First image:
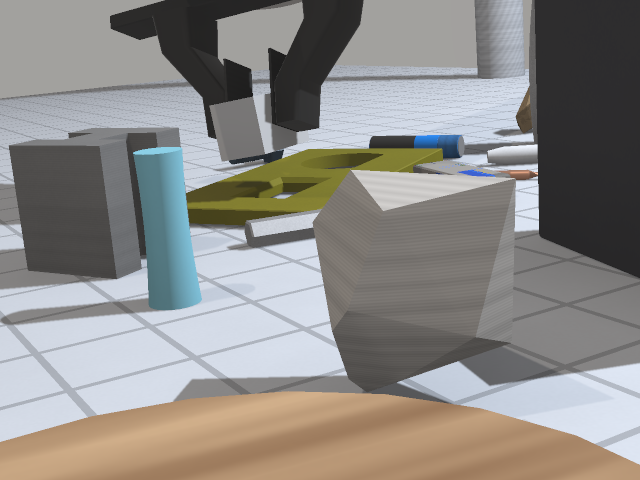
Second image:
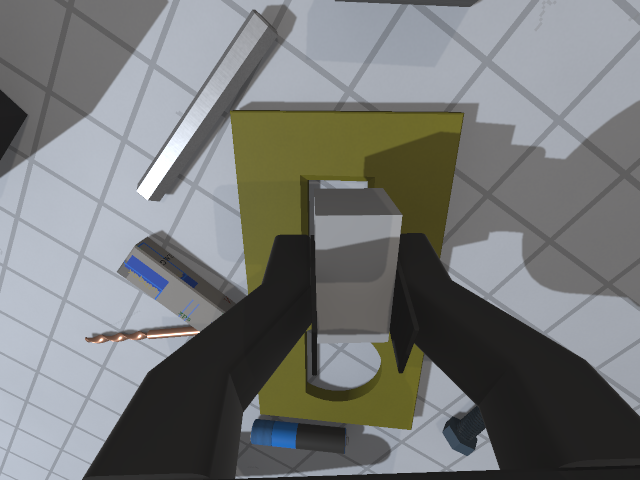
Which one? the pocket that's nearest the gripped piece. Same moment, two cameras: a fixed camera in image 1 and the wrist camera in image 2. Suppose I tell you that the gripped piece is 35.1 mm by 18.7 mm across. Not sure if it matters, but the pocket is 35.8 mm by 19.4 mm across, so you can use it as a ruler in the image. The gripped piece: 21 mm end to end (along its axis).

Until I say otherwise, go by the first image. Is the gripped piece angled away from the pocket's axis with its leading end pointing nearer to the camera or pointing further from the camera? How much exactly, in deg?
5° nearer
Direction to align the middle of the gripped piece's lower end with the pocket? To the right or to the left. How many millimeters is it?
5 mm right
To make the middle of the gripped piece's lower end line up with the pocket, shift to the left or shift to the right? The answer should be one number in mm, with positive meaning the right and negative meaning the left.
5
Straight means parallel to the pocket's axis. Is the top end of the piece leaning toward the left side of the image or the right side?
Left side
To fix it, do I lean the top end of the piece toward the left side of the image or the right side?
Right side
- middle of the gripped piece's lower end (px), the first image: (267, 150)
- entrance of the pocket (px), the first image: (282, 186)
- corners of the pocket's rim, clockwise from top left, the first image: (236, 196), (282, 177), (326, 178), (282, 197)
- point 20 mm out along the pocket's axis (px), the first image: (278, 134)
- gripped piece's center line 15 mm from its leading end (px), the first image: (258, 111)
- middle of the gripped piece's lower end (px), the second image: (346, 246)
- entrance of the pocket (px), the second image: (335, 234)
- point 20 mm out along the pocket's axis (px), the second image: (330, 262)
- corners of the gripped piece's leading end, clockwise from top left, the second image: (313, 188), (382, 188), (373, 296), (314, 297)
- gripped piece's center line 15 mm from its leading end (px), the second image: (352, 272)
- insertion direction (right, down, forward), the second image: [0.11, -0.40, 0.91]
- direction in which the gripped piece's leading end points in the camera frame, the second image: [-0.03, -0.42, 0.91]
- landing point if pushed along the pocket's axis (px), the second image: (348, 228)
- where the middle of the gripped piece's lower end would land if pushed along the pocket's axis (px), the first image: (270, 188)
